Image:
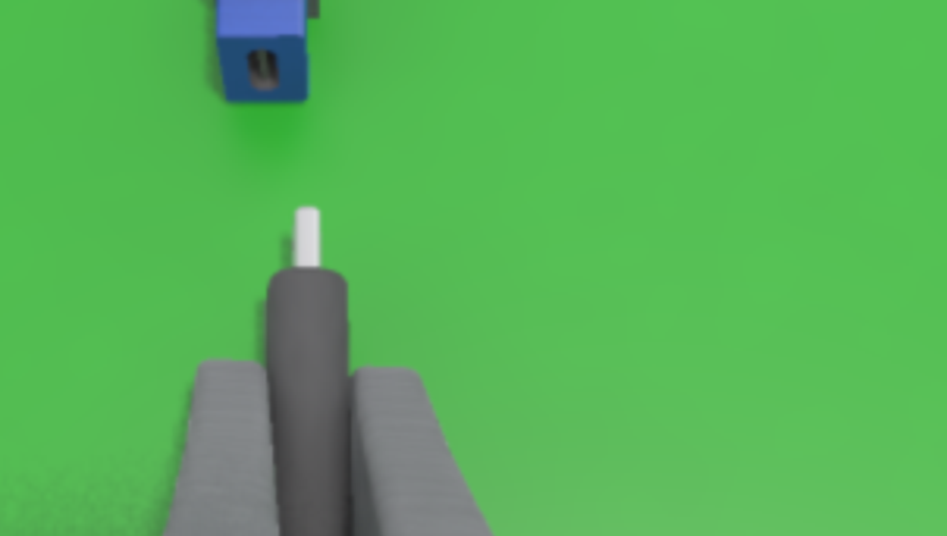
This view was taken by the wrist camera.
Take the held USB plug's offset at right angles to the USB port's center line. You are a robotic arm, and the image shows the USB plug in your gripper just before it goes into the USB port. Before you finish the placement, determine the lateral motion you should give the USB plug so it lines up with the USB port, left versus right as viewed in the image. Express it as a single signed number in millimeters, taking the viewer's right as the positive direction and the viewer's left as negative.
-4.2 mm
